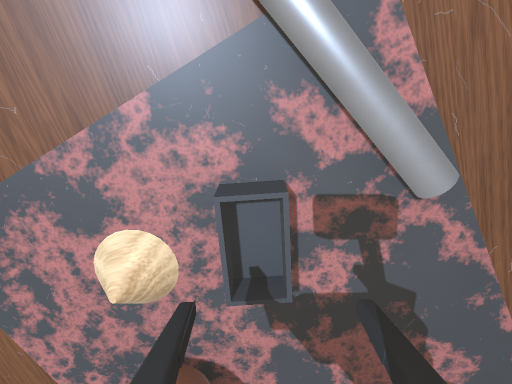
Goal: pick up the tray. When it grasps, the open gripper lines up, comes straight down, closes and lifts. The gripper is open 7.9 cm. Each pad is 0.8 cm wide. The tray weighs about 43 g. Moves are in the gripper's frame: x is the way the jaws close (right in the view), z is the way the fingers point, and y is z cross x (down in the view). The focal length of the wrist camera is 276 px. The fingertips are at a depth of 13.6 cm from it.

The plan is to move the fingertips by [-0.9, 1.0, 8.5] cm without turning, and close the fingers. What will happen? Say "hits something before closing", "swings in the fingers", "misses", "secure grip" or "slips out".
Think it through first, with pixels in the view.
Open fingertips: [206, 244] and [305, 243]
Their height above the table: 1.9 cm
Way in: clear.
The fingers overlap it by 1.5 cm from their tips.
Width at the pads: 5.2 cm
Once gripped, the pads press on it head-on.
Weight: about 43 g
Center of mass: [255, 240], 0.2 cm horizontally from the middle of where it's gripped
The pads can hold that.
Answer: secure grip

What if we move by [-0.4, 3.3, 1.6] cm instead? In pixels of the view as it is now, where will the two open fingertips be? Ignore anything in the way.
[199, 335] and [335, 333]

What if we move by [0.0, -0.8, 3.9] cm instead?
[207, 253] and [335, 251]
